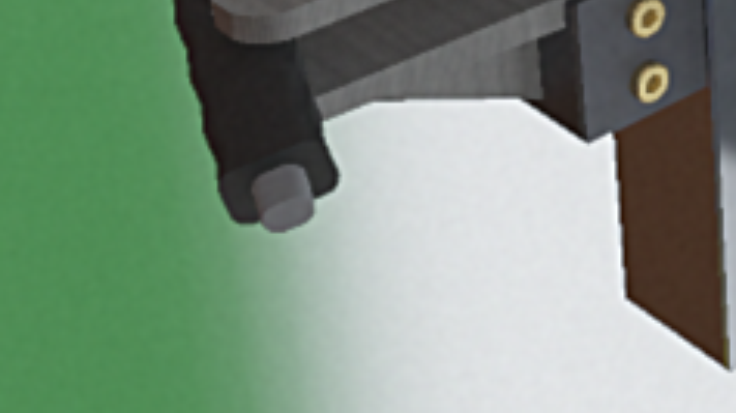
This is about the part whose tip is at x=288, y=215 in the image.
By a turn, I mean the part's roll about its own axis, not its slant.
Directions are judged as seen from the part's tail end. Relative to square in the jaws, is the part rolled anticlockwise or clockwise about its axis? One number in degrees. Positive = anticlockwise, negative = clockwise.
-14.1
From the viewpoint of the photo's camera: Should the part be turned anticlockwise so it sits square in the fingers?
No
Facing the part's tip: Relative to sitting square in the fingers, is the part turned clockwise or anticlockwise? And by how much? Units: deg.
14.1° anticlockwise
